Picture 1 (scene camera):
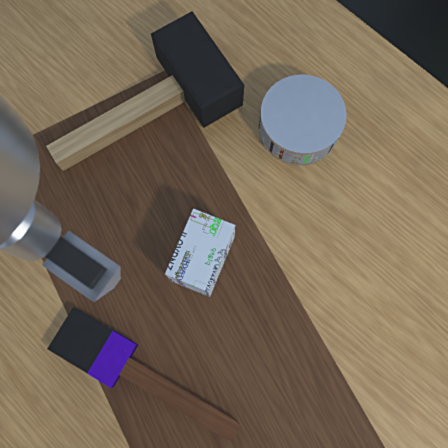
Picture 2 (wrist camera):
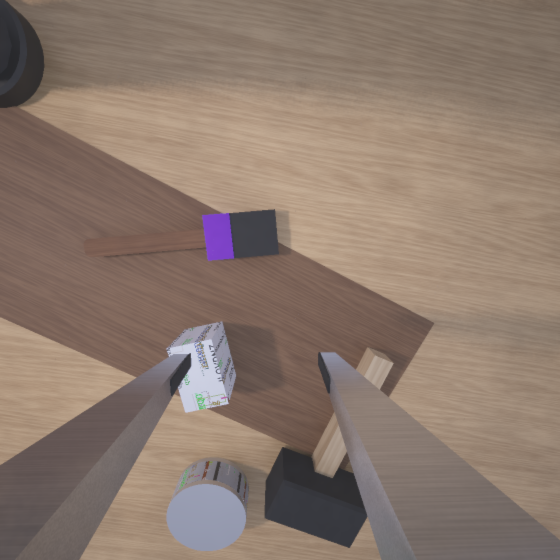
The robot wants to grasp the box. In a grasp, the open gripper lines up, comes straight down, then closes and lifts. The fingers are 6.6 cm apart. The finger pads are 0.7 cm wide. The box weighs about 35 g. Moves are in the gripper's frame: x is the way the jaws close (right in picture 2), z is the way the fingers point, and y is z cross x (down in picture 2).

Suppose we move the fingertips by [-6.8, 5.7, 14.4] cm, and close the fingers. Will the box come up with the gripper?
Yes
